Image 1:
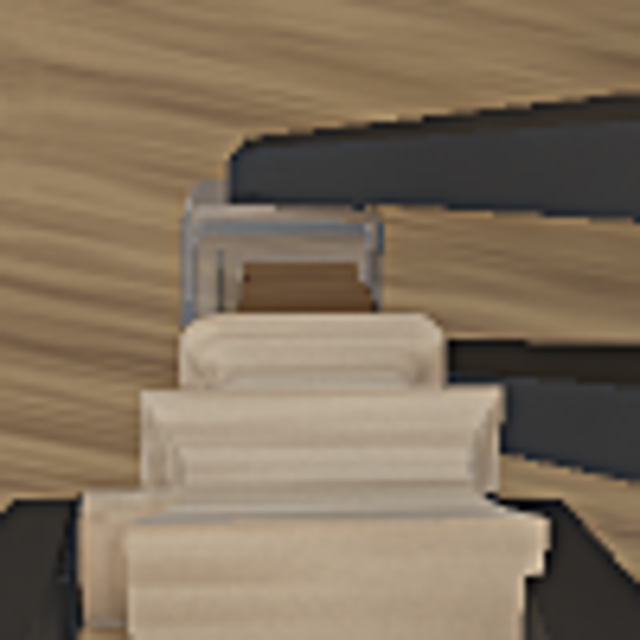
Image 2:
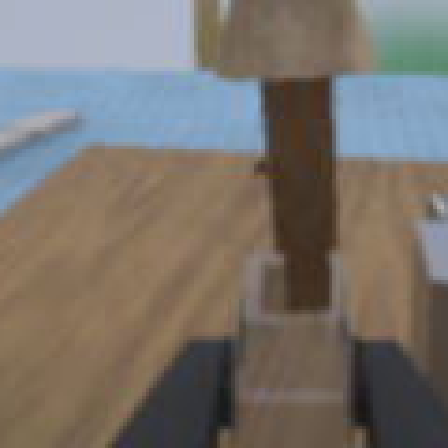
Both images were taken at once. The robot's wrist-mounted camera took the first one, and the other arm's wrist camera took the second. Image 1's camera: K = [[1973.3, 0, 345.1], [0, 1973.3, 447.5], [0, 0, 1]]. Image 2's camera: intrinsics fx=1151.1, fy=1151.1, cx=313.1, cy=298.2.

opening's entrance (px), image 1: (282, 303)
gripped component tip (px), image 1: (300, 287)
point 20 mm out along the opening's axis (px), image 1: (281, 362)
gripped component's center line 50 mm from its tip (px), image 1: (321, 488)
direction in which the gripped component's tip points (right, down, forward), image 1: [-0.06, -0.41, 0.91]
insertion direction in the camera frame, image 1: [-0.03, -0.35, 0.94]
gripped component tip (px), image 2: (308, 289)
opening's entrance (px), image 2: (293, 286)
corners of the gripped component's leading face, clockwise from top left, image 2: (286, 270), (328, 268), (332, 310), (287, 312)
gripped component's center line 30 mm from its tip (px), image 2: (295, 60)
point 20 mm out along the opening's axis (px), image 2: (293, 138)
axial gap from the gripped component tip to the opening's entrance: 0.5 mm
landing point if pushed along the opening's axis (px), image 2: (308, 293)
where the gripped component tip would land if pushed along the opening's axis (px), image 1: (300, 286)
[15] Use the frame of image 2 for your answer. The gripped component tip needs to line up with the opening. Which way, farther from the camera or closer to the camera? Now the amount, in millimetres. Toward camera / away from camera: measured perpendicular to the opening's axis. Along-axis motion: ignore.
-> farther, 1.9 mm
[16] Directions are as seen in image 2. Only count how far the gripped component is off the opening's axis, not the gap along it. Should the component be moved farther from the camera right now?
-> Yes
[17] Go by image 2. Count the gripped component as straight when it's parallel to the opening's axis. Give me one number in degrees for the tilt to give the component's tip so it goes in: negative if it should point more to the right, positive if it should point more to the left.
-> +3°
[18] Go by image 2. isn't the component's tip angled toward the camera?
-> no
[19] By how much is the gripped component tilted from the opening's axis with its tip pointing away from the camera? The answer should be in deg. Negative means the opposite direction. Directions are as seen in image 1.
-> -3
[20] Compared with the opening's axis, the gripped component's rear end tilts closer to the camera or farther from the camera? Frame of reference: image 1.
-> farther
